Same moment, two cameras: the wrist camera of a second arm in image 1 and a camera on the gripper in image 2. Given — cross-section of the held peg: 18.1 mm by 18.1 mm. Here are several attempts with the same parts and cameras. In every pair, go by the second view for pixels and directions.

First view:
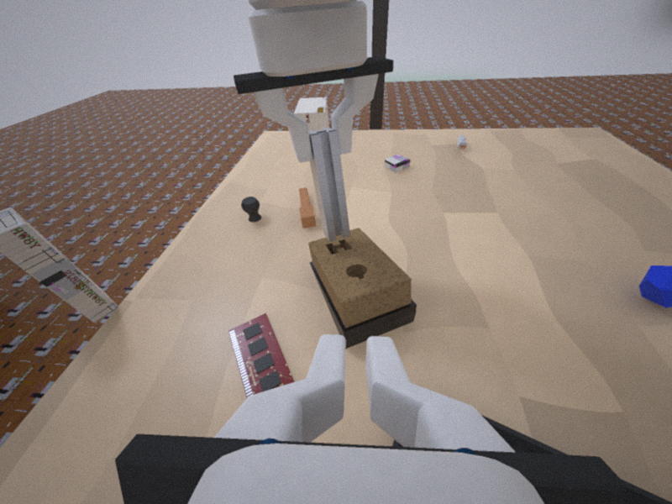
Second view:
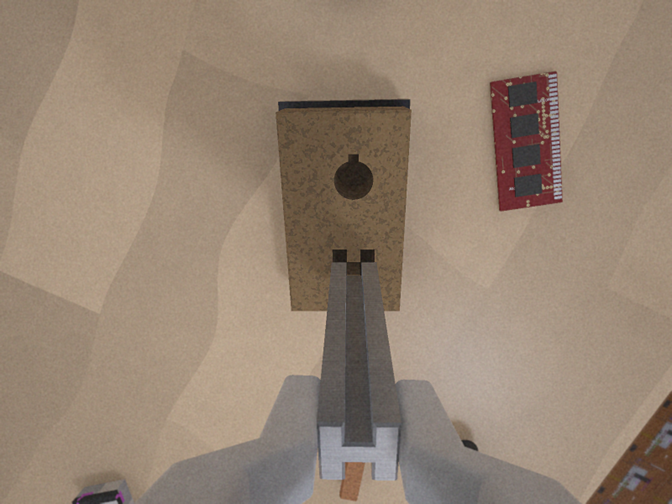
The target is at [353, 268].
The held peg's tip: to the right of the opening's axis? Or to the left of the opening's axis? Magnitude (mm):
right, 0.1 mm
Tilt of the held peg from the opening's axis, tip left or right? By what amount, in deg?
0°
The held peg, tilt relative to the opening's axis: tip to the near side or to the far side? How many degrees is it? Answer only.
0°
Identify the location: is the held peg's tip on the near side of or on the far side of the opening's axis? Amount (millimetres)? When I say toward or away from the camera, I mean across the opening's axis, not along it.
far side, 0.1 mm
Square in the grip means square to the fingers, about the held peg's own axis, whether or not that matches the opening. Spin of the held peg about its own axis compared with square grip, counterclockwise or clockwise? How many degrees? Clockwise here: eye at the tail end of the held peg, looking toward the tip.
counterclockwise, 2°
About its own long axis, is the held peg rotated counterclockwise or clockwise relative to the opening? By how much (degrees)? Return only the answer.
0°
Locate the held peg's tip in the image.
[354, 281]
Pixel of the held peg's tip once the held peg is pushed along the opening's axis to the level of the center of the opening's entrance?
[353, 268]

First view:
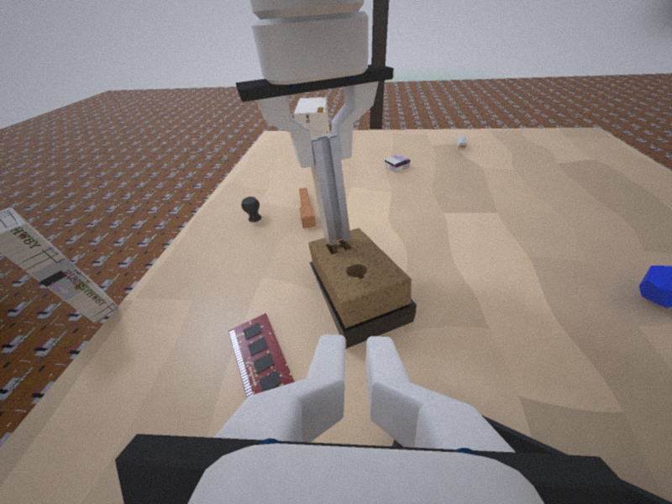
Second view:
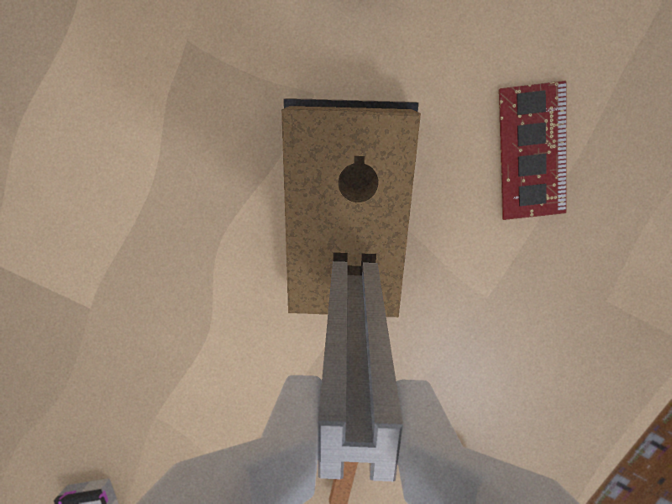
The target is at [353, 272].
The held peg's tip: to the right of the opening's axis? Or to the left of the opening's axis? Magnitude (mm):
0.0 mm
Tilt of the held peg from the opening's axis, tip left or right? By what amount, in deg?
0°
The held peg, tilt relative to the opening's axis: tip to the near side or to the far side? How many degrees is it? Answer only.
0°
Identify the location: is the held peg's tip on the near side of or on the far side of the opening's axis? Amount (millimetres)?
0.0 mm
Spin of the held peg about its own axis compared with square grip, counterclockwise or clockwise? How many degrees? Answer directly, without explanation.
0°
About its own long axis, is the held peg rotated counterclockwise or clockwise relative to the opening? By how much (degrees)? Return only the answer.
0°
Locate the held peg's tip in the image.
[354, 281]
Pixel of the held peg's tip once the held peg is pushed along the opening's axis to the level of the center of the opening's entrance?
[353, 272]

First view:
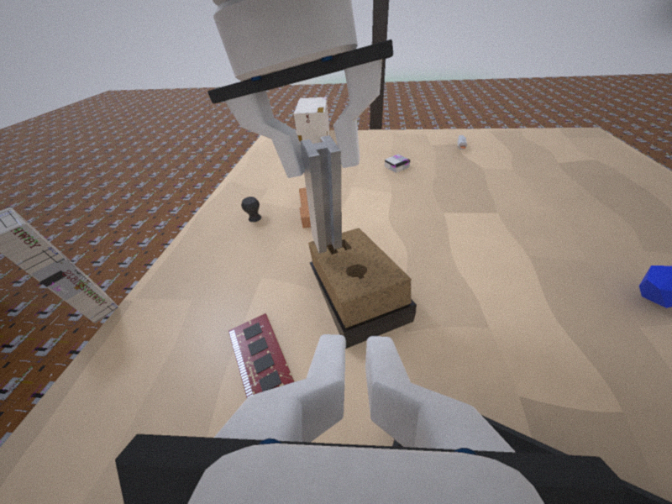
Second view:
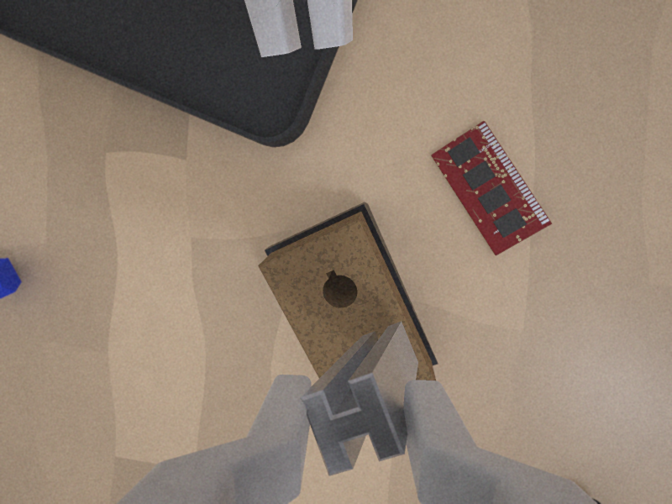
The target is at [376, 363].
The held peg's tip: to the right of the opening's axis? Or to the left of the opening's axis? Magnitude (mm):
right, 6.3 mm
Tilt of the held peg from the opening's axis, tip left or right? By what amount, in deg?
right, 8°
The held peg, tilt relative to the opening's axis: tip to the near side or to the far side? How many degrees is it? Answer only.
far side, 17°
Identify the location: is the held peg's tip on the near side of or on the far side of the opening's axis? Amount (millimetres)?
near side, 15.6 mm
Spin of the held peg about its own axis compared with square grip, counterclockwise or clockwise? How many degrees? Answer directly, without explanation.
counterclockwise, 24°
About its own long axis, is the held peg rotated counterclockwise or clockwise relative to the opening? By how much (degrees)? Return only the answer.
clockwise, 1°
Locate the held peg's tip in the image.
[389, 348]
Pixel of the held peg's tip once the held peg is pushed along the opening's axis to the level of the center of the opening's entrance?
[389, 333]

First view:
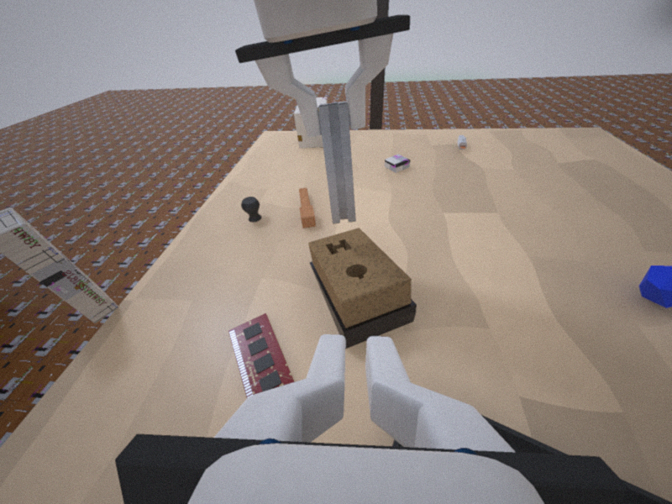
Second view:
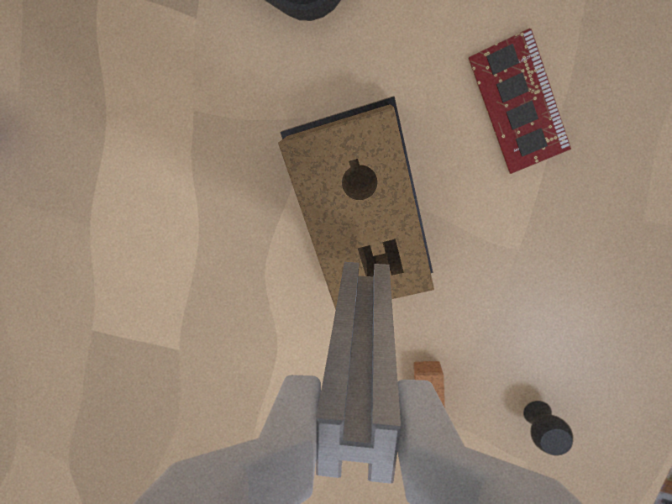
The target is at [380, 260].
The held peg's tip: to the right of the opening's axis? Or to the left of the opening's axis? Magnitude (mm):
left, 7.4 mm
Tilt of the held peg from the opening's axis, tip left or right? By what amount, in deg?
right, 2°
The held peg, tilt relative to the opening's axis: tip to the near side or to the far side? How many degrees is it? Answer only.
0°
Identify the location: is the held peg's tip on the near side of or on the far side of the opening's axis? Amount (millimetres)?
near side, 3.3 mm
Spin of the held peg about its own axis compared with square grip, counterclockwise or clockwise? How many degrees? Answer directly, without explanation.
0°
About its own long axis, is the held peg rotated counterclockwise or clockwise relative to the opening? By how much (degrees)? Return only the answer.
clockwise, 18°
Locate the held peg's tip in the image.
[365, 282]
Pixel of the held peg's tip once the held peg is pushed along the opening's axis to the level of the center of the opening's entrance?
[365, 255]

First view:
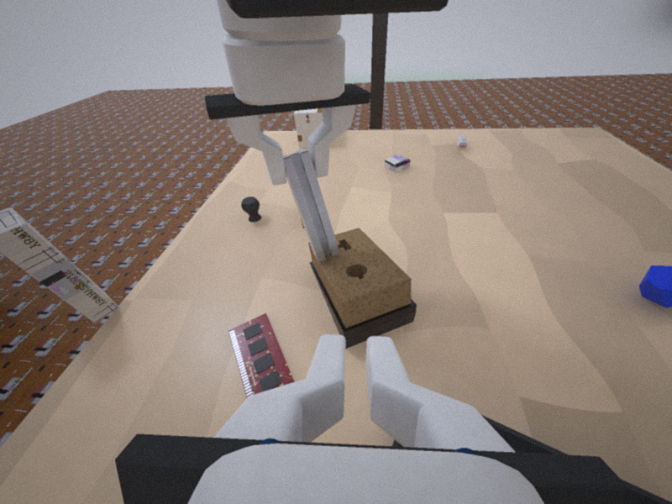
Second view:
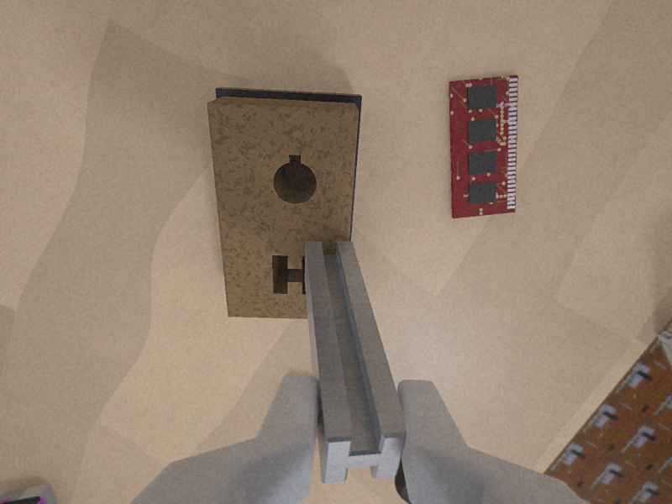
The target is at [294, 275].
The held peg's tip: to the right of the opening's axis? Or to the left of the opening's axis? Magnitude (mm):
right, 12.8 mm
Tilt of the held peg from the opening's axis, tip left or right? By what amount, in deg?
left, 6°
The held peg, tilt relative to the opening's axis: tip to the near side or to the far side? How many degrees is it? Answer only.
near side, 5°
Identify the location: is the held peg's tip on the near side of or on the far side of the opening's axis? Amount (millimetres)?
near side, 9.5 mm
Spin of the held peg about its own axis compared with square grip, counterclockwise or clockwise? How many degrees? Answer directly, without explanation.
clockwise, 3°
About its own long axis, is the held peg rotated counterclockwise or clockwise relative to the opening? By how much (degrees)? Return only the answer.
clockwise, 1°
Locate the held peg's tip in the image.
[327, 259]
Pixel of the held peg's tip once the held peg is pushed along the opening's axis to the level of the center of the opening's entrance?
[327, 257]
